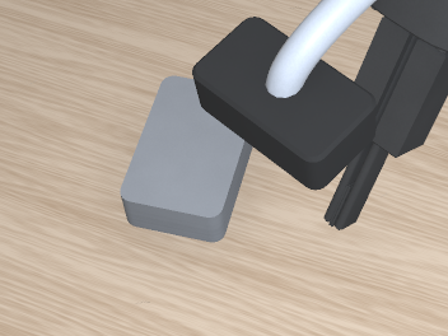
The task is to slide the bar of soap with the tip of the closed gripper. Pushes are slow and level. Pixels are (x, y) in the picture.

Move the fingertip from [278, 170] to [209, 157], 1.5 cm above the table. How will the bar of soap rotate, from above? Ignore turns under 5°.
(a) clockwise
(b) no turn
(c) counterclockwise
b
